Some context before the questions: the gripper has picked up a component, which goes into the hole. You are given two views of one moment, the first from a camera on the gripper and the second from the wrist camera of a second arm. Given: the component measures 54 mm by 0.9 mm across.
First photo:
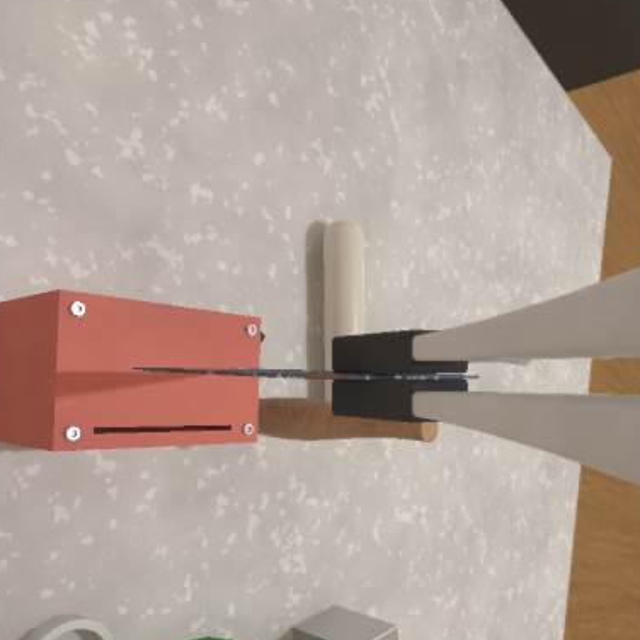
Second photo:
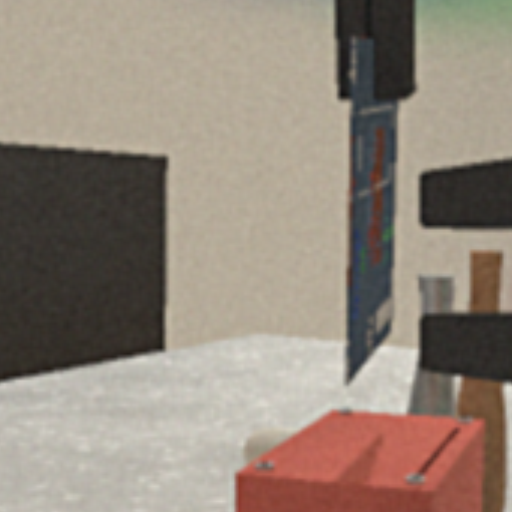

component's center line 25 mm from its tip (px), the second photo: [372, 268]
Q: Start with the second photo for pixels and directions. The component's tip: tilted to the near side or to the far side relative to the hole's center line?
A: far side
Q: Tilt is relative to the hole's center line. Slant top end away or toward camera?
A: away
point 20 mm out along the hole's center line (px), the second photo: [442, 377]
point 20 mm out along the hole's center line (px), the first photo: [202, 432]
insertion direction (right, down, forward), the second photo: [-0.03, 1.00, 0.07]
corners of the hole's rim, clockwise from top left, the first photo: [94, 427], [230, 425], [230, 430], [94, 433]
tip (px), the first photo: [212, 369]
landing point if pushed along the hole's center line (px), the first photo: [170, 370]
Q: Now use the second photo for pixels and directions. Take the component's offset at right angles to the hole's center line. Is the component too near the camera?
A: No
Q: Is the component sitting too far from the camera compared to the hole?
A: Yes
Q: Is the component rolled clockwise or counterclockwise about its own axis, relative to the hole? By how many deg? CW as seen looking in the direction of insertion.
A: 2 deg counterclockwise
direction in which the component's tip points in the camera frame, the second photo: [-0.03, 0.98, 0.20]
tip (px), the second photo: [370, 356]
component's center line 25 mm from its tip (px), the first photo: [254, 371]
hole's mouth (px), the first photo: [168, 429]
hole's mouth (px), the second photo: [440, 449]
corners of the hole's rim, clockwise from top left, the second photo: [454, 427], [461, 428], [423, 475], [415, 474]
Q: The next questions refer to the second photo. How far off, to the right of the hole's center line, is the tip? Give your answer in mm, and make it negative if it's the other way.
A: -20.1
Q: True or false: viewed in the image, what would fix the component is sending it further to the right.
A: True
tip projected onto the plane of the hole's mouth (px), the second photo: [368, 443]
